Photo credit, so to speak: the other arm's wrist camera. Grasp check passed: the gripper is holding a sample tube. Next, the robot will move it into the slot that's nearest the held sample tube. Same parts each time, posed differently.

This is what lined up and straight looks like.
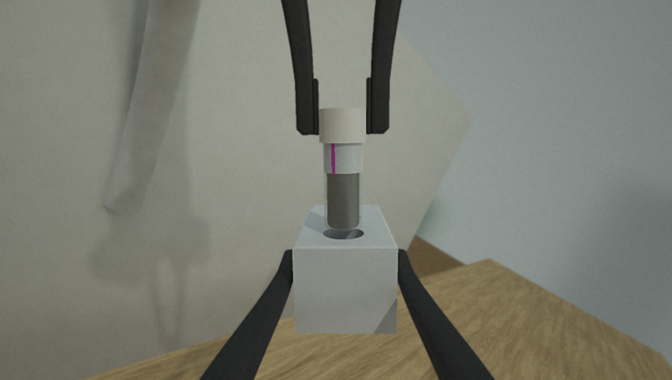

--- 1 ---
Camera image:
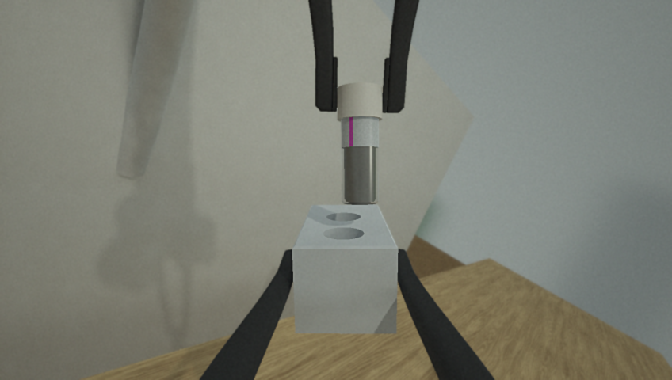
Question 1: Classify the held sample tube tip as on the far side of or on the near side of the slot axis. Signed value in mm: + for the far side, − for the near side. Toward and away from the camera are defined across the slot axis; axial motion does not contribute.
+3
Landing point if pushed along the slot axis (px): (360, 230)
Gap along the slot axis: 11 mm

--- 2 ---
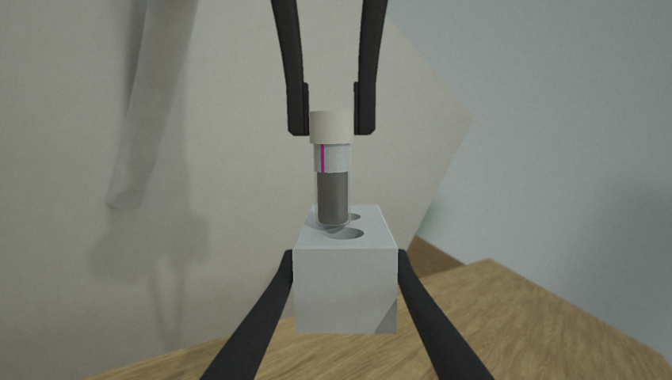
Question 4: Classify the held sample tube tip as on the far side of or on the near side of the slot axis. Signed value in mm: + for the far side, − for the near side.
+7
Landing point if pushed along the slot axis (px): (333, 227)
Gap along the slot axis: 2 mm

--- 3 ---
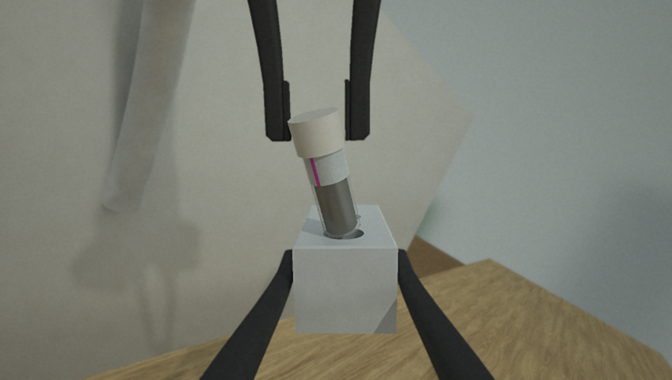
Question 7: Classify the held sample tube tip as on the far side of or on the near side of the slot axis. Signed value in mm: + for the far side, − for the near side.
-2
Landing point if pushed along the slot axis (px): (342, 234)
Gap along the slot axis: 2 mm

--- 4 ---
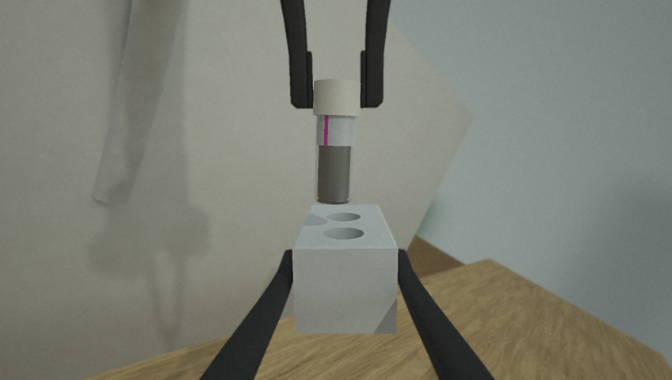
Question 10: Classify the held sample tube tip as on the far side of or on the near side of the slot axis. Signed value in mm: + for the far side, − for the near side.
+3
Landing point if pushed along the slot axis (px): (333, 230)
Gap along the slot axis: 12 mm

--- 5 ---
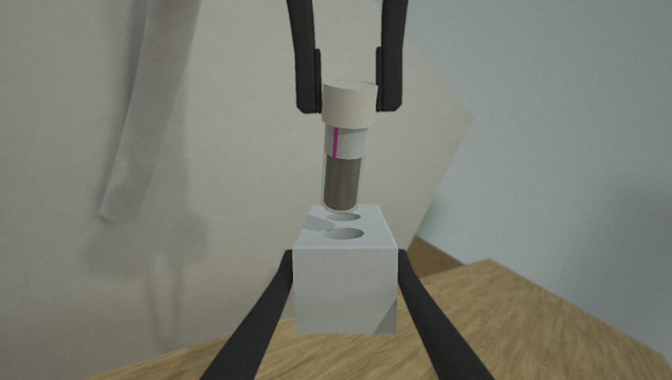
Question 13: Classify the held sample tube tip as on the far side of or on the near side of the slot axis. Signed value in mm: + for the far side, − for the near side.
-1
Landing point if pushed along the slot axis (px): (339, 234)
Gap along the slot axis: 11 mm

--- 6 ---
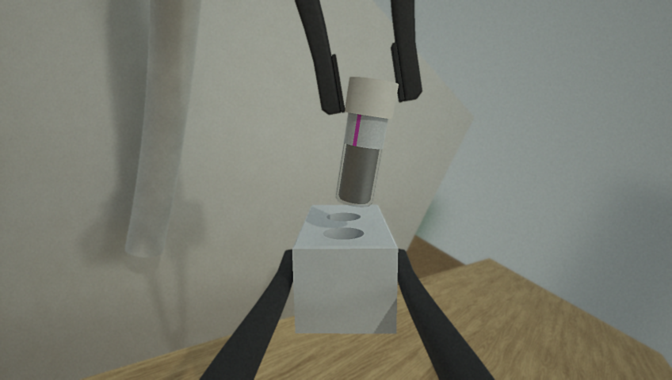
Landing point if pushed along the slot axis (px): (353, 233)
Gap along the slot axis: 12 mm

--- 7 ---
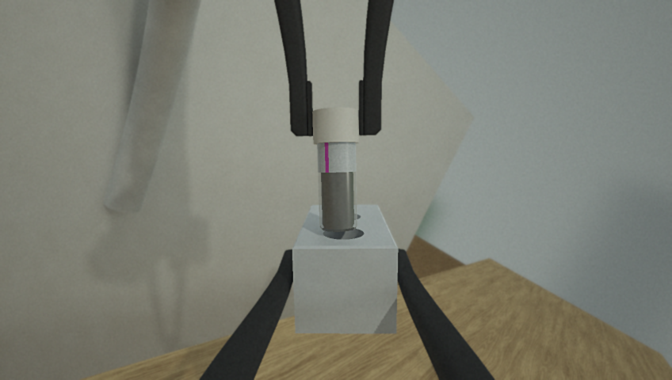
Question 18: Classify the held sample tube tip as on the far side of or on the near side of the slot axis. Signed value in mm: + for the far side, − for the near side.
-1
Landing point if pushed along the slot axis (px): (338, 233)
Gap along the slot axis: 2 mm
